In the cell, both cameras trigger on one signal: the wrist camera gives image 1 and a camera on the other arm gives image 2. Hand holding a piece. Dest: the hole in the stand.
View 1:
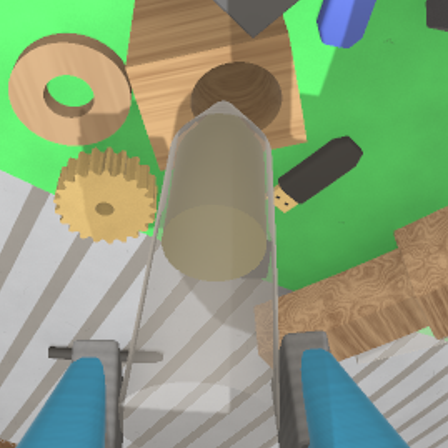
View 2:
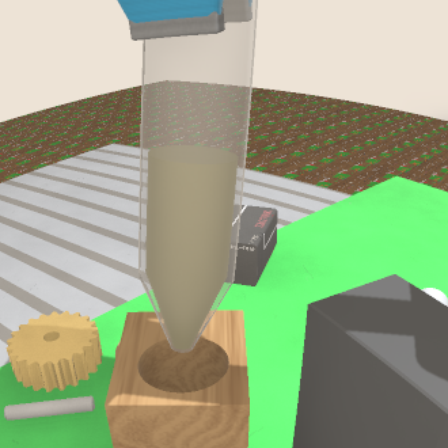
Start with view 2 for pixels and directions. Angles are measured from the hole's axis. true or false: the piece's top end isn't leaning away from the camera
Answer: false

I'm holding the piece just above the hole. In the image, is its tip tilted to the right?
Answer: No

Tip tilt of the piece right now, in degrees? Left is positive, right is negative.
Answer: +6°

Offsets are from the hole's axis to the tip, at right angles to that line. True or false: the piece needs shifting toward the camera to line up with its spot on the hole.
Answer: True

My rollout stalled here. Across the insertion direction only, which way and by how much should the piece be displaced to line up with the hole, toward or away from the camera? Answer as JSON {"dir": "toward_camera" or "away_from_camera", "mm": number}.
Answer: {"dir": "toward_camera", "mm": 4.4}

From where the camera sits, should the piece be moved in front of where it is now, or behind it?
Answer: in front
